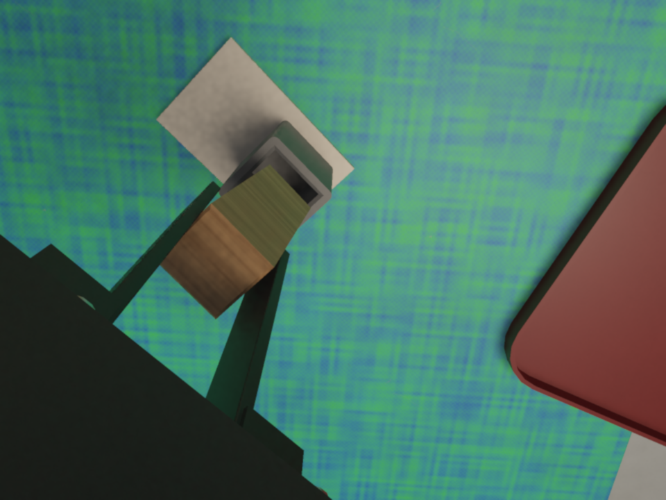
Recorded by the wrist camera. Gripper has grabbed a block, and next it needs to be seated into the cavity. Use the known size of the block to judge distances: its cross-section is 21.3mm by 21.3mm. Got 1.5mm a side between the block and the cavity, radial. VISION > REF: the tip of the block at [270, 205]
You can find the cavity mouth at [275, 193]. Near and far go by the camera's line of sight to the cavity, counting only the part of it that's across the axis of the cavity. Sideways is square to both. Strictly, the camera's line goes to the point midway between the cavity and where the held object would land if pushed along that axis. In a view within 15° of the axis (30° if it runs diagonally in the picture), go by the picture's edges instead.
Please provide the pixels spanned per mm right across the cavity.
2.6

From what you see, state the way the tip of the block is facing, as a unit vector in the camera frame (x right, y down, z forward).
[0.09, -0.30, 0.95]

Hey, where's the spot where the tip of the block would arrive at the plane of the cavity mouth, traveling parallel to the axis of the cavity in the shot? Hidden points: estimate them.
[275, 193]

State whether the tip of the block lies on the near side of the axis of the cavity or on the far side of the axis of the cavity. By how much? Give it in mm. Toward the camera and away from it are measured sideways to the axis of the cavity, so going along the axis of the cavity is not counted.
0 mm

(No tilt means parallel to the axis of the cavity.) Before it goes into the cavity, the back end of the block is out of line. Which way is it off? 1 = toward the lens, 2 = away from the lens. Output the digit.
1

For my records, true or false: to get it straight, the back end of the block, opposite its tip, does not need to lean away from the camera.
False

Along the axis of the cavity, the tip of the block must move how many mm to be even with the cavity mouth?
16 mm

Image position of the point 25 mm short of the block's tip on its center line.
[254, 221]

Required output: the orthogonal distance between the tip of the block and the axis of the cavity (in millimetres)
0 mm
